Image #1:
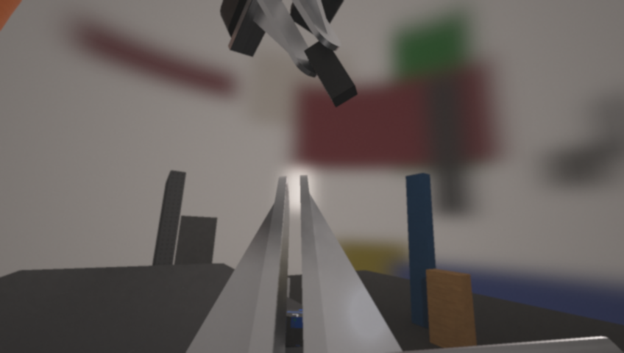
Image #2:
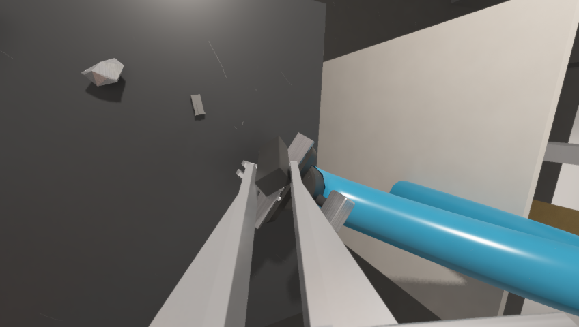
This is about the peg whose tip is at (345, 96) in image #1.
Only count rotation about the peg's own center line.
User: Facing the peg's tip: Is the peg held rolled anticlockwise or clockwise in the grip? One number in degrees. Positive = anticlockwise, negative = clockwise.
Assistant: -31

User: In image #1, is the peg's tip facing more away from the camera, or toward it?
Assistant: toward

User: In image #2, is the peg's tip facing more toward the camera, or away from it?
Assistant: away

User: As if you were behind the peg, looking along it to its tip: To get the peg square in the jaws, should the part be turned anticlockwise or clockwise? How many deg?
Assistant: 31° clockwise

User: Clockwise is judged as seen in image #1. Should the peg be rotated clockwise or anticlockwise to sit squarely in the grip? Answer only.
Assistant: anticlockwise
